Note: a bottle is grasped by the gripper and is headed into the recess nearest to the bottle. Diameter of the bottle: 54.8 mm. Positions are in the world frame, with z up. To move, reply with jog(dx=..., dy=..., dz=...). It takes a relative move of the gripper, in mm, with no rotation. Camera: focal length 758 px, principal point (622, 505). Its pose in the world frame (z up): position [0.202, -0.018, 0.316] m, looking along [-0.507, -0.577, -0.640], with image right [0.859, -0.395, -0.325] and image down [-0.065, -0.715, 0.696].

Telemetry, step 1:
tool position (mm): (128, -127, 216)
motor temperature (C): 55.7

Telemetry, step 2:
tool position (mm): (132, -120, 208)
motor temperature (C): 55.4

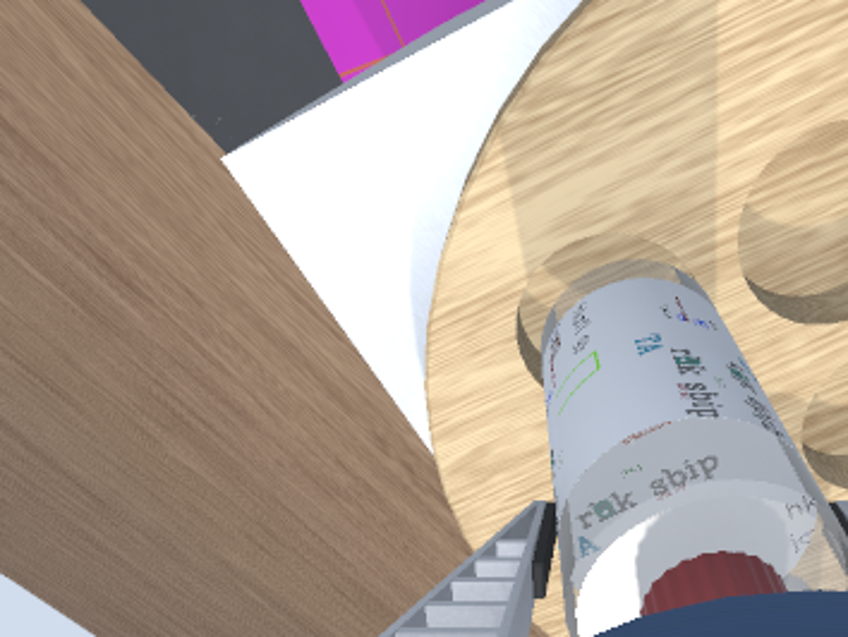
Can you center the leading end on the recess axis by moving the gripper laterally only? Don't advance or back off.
jog(dx=-3, dy=4, dz=2)
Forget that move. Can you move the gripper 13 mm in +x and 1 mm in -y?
jog(dx=13, dy=-1, dz=0)
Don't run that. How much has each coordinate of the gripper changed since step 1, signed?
(4, 7, -8)
